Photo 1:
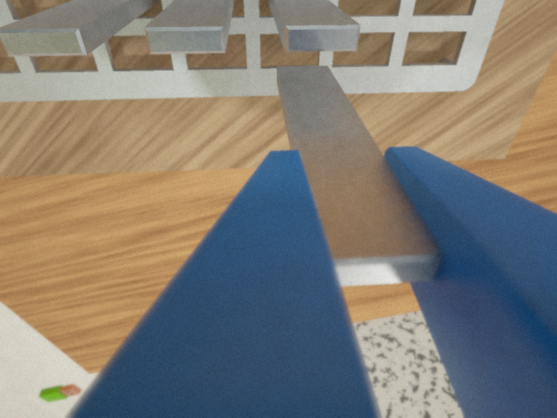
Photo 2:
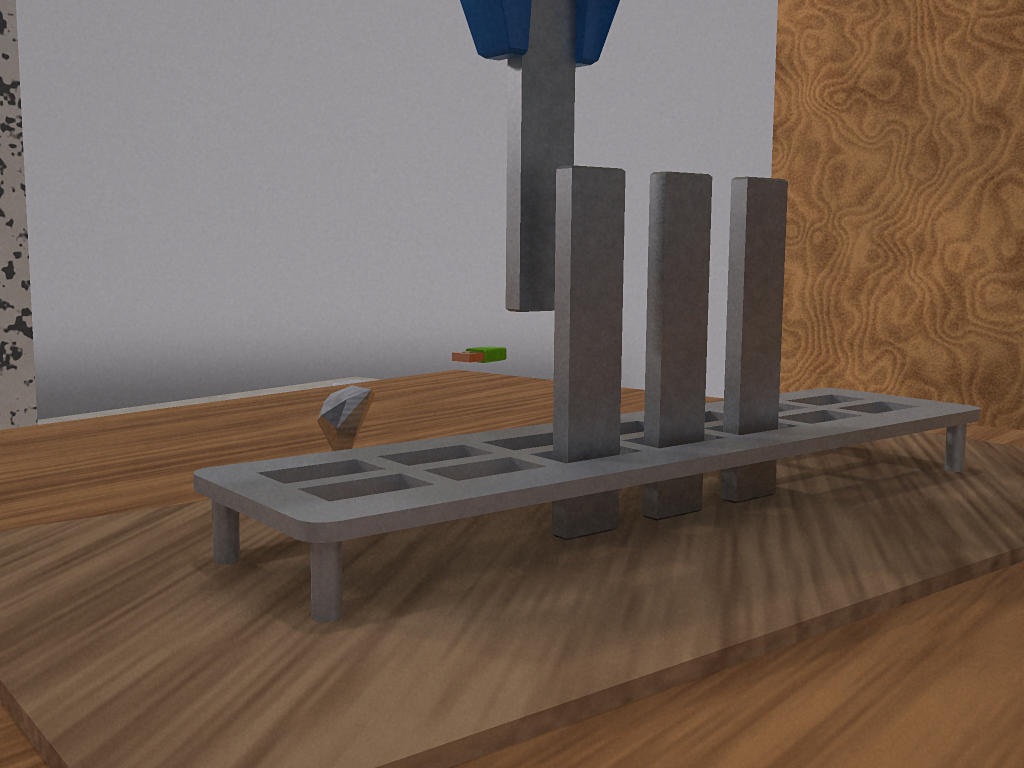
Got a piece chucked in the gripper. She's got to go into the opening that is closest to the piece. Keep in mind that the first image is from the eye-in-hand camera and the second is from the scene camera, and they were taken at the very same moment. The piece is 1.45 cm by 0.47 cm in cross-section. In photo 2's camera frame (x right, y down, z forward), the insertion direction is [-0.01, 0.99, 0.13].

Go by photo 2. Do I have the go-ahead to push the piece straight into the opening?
Yes. It's lined up and straight, so push it straight in.
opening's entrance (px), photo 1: (290, 51)
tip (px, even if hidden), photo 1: (301, 73)
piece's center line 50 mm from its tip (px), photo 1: (337, 162)
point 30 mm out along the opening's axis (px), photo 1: (300, 78)
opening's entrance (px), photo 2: (536, 440)
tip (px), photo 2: (538, 310)
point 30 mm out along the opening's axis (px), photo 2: (537, 304)
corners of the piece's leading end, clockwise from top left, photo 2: (509, 311), (557, 309), (567, 310), (519, 312)
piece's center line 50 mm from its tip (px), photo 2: (541, 71)
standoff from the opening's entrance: 29 mm
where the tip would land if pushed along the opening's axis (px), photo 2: (537, 441)
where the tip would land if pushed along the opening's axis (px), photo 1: (291, 48)
